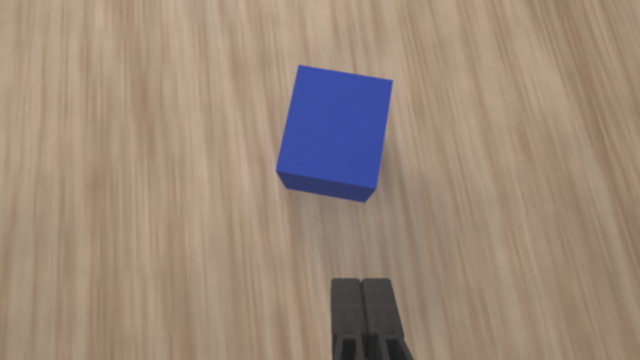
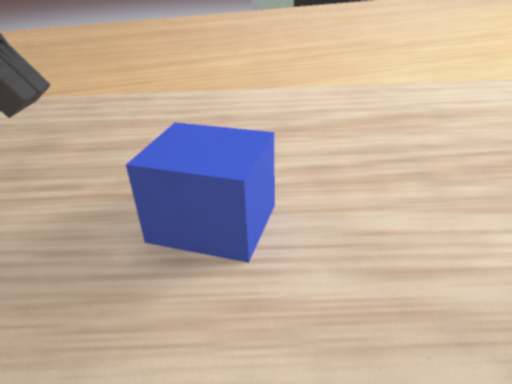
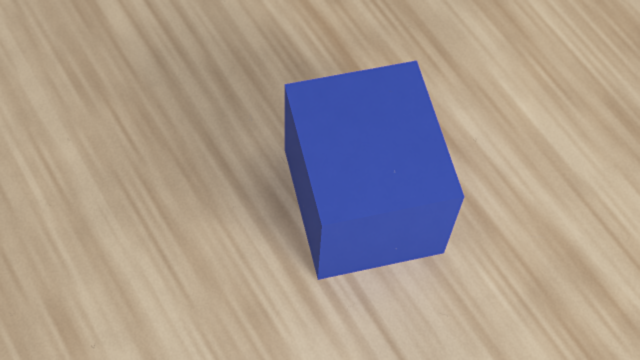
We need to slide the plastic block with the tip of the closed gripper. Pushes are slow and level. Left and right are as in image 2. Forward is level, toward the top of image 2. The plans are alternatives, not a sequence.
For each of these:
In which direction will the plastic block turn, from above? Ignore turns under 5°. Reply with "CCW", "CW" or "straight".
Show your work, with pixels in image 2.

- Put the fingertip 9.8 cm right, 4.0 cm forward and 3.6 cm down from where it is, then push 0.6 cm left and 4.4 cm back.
Center of mass: (209, 187)
Path: (267, 133) to (256, 175)
Looking along the push, its line passes 2.3 cm left of the center of mass.
Pushing on the left turns it clockwise.
Answer: CW

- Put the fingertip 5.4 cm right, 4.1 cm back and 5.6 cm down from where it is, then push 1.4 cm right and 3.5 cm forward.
Center of mass: (209, 187)
Path: (163, 268) to (206, 215)
The line of the push goes through the center of mass.
That leaves almost no lever to turn it.
Answer: straight
